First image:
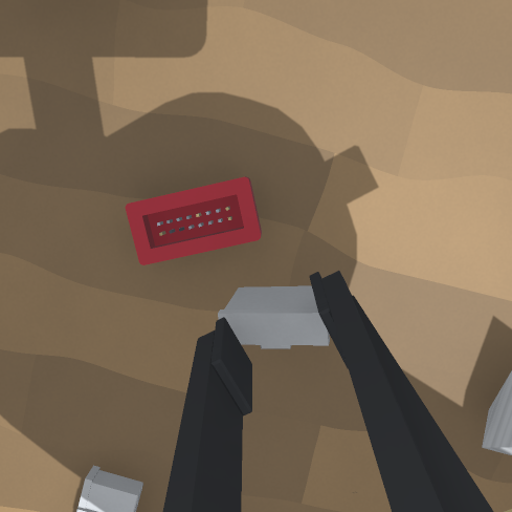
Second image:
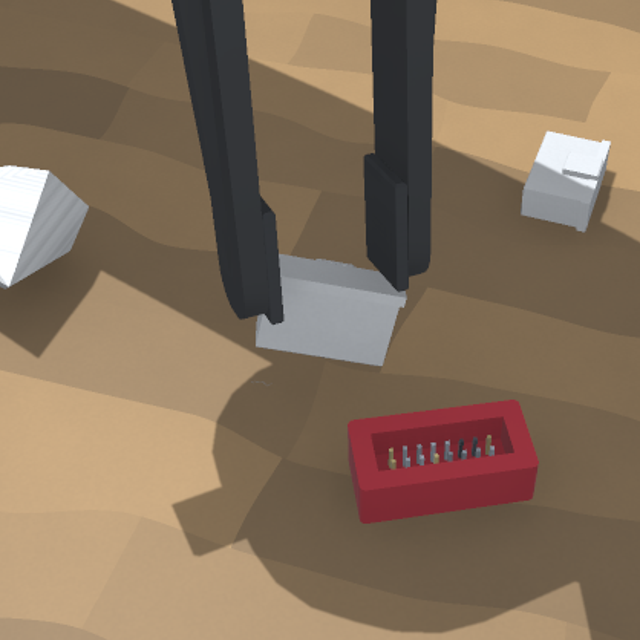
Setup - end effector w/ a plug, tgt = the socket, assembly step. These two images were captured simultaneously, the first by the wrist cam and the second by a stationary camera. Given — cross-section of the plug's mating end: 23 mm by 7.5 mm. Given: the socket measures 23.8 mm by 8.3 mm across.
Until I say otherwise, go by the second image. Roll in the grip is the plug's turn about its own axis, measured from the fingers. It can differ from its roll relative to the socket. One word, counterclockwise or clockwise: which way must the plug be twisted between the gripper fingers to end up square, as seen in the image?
counterclockwise

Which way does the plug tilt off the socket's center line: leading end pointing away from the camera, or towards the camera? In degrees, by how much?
Towards, 14°

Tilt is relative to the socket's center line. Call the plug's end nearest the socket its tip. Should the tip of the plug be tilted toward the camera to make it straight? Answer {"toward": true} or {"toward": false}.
{"toward": false}

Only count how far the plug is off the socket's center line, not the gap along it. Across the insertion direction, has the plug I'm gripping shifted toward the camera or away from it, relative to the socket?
It has shifted away from the camera.

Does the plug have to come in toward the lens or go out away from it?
in

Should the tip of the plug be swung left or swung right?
It should be swung right.

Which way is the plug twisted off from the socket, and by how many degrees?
Clockwise, 7°
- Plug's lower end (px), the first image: (286, 300)
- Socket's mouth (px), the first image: (193, 221)
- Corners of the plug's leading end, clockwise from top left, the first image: (239, 286), (332, 284), (334, 313), (243, 314)
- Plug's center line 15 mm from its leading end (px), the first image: (272, 328)
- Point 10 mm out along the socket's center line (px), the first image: (187, 225)
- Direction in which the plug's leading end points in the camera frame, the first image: [0.26, -0.45, 0.86]
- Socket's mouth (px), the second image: (442, 443)
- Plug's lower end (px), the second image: (318, 346)
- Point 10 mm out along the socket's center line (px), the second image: (445, 405)
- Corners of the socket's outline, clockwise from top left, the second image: (370, 433), (503, 416), (514, 452), (378, 471)
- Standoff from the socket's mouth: 3.6 mm
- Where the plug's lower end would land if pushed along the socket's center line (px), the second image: (319, 360)
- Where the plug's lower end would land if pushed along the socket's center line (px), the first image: (286, 297)
